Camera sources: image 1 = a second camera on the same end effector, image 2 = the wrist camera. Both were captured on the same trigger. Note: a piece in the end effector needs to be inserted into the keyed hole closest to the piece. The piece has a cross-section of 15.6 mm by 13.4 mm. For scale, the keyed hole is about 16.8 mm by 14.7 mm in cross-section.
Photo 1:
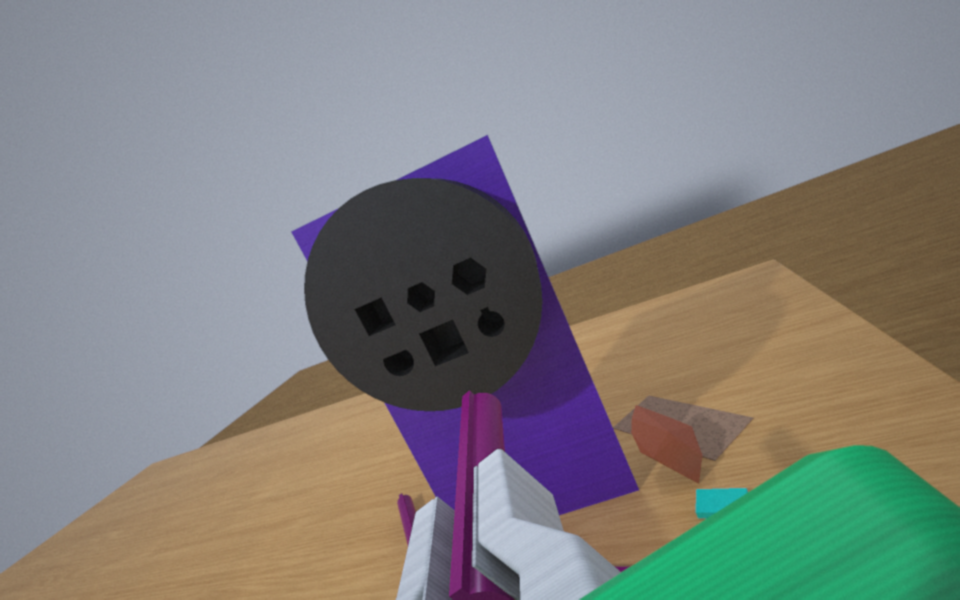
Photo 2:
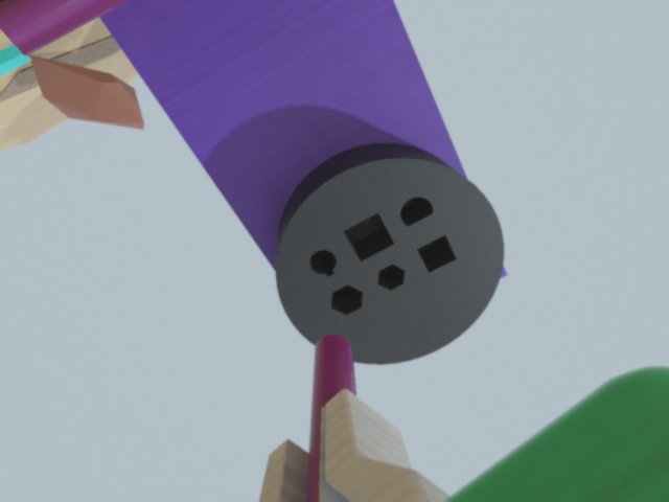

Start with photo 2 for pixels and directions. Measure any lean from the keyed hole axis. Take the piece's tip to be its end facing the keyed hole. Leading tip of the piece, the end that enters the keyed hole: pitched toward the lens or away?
Away
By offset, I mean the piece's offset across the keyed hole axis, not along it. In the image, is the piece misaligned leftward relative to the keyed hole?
Yes
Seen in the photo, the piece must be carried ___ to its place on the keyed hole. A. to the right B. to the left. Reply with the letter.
A
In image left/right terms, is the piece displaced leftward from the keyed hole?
Yes
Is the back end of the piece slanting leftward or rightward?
It slants leftward.
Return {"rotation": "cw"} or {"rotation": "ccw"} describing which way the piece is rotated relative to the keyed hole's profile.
{"rotation": "ccw"}
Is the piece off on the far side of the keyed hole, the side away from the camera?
No
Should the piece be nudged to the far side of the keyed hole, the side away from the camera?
Yes
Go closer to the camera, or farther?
Farther.
